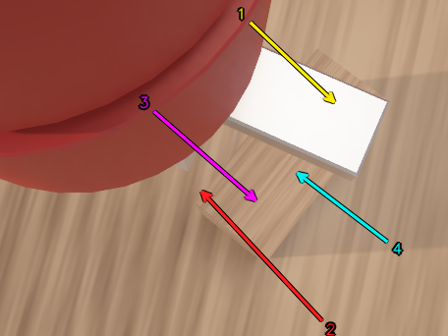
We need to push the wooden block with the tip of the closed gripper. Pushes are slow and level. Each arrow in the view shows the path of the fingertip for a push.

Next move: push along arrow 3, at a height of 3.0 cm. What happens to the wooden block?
It slides, and turns counterclockwise by about 35° (seen from above).
